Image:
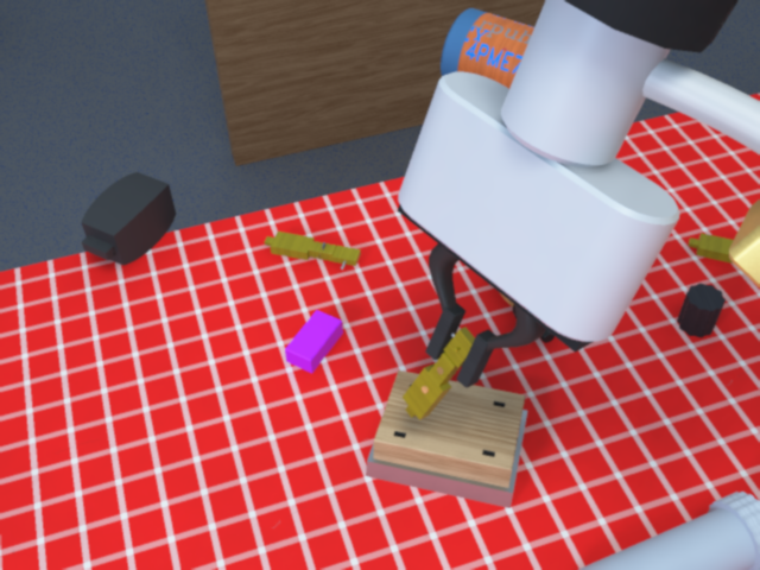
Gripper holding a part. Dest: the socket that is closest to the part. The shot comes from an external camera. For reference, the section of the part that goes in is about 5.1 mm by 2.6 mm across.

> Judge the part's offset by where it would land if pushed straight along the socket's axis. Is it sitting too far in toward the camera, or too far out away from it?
Too far in toward the camera
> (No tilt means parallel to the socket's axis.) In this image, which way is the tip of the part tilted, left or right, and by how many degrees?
Left, 23 degrees
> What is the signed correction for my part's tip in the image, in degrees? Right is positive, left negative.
23°
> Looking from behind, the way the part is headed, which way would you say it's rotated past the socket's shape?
Clockwise.
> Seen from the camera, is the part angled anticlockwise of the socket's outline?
No
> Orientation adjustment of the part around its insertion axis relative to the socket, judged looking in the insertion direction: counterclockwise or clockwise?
counterclockwise
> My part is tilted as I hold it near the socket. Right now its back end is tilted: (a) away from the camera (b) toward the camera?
b
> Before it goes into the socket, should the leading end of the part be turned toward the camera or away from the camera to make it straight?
toward
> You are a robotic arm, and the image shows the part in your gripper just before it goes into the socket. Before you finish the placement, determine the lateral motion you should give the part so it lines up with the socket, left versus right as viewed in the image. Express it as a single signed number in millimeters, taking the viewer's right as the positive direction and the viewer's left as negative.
-4 mm
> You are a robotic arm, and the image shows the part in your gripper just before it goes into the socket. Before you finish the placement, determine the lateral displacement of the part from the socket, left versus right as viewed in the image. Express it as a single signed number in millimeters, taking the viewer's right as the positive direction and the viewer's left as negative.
+4 mm
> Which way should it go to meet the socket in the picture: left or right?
Left
